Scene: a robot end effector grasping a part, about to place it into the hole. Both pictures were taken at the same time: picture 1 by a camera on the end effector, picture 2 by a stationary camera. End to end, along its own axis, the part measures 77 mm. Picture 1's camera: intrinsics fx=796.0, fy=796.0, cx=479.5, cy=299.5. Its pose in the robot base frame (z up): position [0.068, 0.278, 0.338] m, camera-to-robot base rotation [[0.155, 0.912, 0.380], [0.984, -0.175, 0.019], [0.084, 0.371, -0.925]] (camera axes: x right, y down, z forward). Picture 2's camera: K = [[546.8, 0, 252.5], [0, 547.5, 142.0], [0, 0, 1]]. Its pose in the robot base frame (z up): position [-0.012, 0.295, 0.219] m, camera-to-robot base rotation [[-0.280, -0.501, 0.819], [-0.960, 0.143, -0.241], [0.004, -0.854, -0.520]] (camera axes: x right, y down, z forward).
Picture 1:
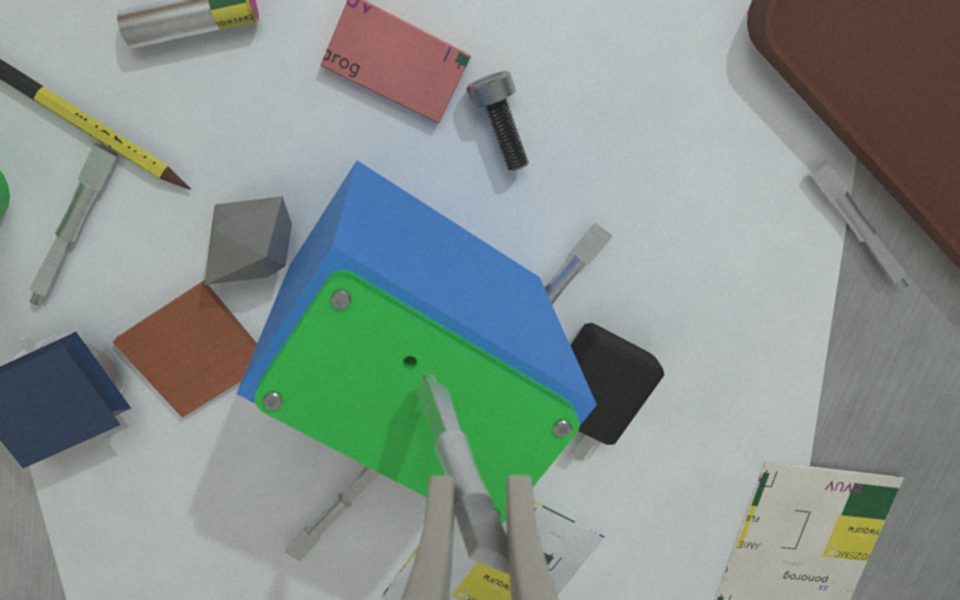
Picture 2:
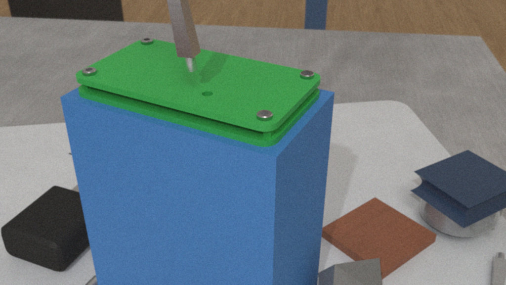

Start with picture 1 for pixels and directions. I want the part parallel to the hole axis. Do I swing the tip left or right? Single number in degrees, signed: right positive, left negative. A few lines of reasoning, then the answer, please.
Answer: Tip at [427, 379]
50 mm back along its center line: [464, 480]
If it were straight, that would be at [433, 482]
The difference has a component of 31.5 px right
At about 4.42 px/mm, that's 31.5 / 4.42 = 7.1 mm
Its back end leans asin(7.1 / 50) = 8° that way, so its tip points left
Answer: 8
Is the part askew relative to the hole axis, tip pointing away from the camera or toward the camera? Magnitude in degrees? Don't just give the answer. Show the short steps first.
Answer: If it were straight, the part would be seen about 28° from end-on
It's seen about 29° from end-on
Its back end leans 29 - 28 = 1° away from the camera, so its tip points toward the camera
Answer: 1 degree toward
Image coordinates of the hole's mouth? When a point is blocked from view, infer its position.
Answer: [409, 362]
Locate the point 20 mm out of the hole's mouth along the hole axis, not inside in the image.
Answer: [410, 395]
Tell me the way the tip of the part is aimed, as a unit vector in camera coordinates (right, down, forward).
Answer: [-0.23, -0.37, 0.90]
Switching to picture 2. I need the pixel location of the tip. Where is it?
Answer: [192, 69]
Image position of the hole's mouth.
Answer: [207, 93]
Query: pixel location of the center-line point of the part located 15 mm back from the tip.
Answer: [184, 31]
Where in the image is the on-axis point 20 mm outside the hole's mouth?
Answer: [205, 43]
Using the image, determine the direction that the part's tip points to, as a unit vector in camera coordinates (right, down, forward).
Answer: [0.14, 0.84, 0.53]
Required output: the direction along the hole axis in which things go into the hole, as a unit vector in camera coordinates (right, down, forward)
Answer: [0.00, 0.85, 0.52]
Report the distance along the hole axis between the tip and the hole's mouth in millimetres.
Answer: 9.5 mm
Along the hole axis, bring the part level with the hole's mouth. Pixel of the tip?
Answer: [193, 93]
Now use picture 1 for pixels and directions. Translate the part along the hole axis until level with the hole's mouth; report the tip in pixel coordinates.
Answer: [427, 364]
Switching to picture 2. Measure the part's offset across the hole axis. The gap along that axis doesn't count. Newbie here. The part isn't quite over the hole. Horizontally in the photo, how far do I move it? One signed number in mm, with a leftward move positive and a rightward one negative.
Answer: -5.0 mm
